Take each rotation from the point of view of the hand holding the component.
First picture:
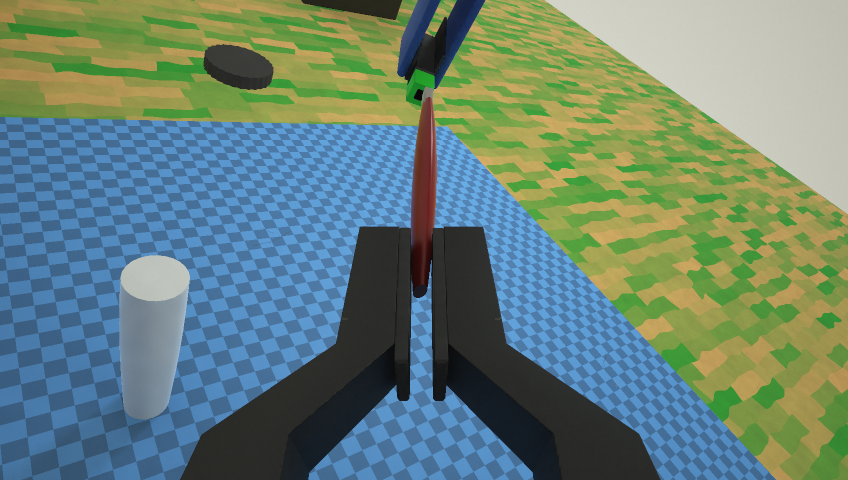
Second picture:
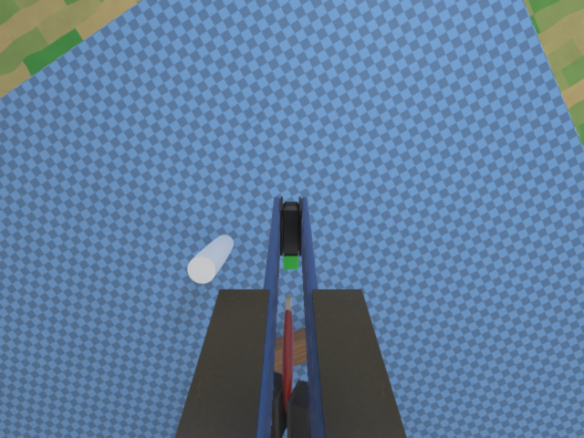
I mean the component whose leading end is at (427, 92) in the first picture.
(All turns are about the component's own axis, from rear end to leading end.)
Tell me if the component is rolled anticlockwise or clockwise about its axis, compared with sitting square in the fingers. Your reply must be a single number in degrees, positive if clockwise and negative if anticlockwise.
16.4
